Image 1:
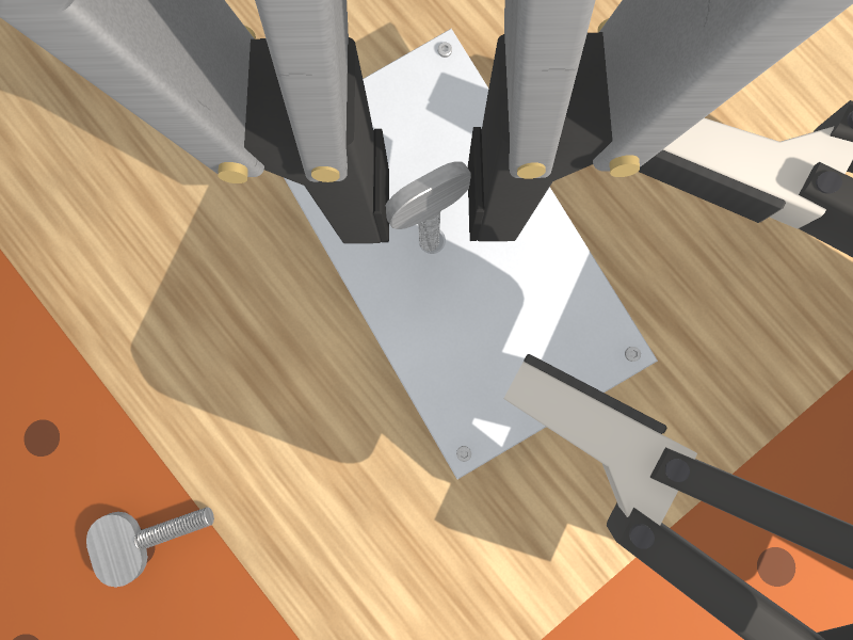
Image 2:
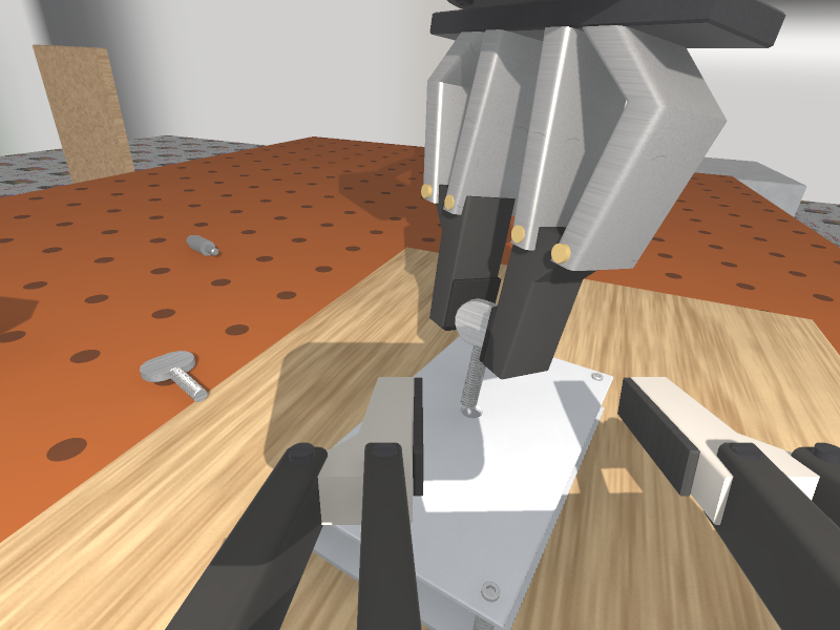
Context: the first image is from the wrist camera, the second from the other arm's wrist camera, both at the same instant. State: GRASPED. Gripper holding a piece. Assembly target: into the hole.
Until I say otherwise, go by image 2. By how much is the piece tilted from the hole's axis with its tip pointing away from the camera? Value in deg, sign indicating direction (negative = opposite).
-4
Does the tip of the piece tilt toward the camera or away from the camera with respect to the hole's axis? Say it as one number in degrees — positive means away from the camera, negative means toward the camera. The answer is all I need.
-4
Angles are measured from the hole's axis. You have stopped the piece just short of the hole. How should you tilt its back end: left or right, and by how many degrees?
Left, 6°
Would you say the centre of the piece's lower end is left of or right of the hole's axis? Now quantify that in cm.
Left, 0.1 cm
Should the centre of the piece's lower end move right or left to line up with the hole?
Right
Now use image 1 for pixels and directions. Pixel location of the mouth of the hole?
(432, 240)
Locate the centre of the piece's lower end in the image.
(429, 242)
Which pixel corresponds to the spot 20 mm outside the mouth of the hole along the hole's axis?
(431, 222)
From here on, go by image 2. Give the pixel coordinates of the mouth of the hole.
(471, 410)
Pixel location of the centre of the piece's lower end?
(468, 403)
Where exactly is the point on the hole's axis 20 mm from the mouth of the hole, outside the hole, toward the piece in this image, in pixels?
(477, 364)
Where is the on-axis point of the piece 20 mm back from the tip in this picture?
(480, 355)
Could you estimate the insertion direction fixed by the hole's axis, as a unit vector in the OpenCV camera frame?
[-0.05, 0.88, 0.47]
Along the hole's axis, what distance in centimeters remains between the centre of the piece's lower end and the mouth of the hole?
0.3 cm
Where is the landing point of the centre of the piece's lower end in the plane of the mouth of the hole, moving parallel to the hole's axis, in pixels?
(467, 410)
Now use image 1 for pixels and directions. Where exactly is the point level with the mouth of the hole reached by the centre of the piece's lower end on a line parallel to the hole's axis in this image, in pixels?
(429, 244)
